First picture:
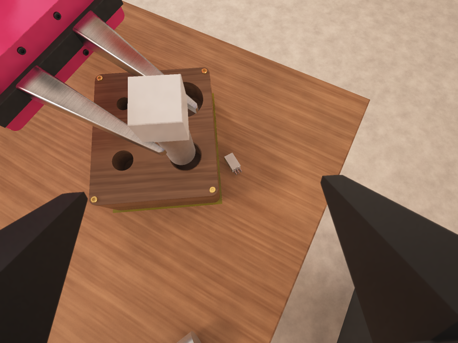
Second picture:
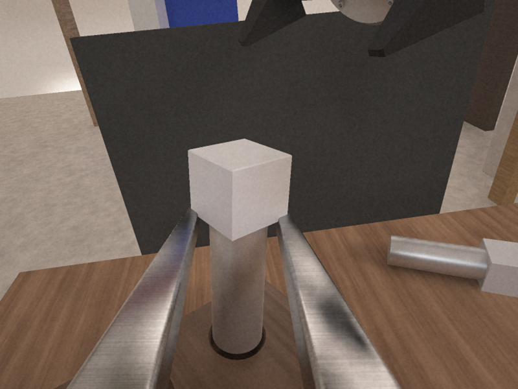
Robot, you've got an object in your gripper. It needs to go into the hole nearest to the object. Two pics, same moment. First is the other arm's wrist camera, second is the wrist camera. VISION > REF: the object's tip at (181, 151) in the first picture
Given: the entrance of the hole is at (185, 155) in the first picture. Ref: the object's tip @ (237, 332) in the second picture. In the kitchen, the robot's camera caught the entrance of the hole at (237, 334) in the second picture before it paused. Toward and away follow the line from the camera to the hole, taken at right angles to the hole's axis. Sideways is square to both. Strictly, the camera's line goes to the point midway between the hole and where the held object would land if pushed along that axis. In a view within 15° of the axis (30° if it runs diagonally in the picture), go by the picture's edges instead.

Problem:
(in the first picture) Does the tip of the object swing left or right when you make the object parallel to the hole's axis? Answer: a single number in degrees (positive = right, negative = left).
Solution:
0.8
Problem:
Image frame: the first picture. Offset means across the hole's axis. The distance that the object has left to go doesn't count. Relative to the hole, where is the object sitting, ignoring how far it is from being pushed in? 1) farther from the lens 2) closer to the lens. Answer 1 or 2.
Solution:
1
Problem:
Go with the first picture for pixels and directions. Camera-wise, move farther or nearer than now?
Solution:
Nearer
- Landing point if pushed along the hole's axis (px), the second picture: (237, 339)
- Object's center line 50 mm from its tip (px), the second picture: (238, 254)
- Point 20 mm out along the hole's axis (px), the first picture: (182, 148)
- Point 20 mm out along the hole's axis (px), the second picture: (237, 307)
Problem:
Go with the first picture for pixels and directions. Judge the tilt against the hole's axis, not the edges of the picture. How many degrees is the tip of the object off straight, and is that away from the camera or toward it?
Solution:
1.6°, away from the camera
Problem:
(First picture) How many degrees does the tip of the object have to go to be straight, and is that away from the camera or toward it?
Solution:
1.6°, toward the camera
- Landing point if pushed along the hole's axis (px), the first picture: (182, 153)
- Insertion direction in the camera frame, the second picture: [-0.03, 0.90, 0.44]
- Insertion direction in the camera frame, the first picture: [-0.01, 0.24, 0.97]
